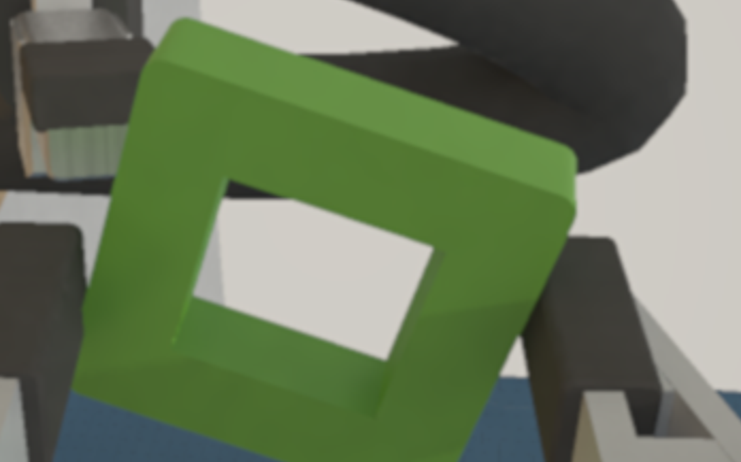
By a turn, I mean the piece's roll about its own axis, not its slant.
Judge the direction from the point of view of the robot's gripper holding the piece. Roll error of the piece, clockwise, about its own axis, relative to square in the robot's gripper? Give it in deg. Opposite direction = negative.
15
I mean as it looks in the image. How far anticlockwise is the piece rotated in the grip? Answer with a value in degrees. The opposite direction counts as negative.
-15
